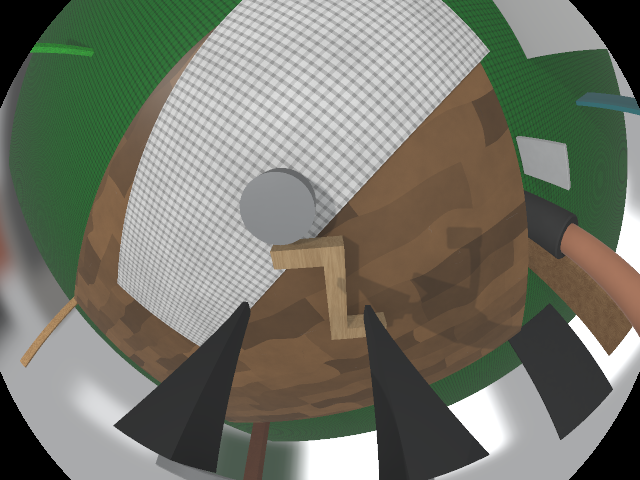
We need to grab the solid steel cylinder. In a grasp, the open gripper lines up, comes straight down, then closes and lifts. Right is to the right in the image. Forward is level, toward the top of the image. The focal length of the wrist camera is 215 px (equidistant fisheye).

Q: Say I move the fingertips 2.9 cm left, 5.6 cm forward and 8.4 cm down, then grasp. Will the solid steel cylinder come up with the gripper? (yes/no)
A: no
